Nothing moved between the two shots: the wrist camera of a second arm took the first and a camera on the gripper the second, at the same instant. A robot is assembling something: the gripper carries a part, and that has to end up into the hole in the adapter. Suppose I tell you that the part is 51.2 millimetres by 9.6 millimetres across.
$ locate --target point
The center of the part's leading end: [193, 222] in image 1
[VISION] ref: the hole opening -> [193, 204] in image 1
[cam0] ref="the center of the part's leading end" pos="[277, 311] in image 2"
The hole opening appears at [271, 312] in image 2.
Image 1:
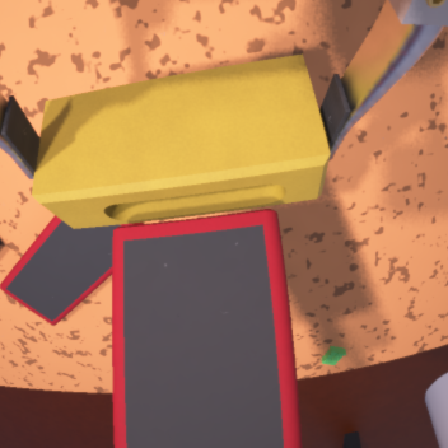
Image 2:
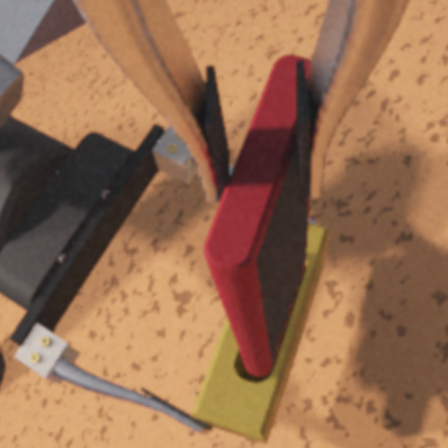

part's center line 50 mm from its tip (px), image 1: [202, 389]
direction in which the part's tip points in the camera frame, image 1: [-0.04, -0.85, 0.52]
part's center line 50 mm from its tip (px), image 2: [273, 267]
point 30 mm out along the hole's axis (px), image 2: [269, 288]
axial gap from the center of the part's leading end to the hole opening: 5.0 mm
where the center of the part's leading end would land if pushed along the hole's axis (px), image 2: [277, 315]
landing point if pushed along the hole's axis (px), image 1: [192, 207]
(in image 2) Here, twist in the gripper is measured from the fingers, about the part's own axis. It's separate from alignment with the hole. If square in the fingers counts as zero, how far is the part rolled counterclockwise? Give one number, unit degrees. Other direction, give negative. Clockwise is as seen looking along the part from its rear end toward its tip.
-20
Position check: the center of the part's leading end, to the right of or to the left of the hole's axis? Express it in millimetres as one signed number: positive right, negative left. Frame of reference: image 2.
2.0
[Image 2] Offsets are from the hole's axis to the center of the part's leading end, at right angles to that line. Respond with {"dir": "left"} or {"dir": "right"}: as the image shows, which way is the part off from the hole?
{"dir": "right"}
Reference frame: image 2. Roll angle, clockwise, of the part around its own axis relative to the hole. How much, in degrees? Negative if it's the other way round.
0
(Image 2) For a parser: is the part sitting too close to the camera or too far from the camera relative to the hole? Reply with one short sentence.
It is too close to the camera.
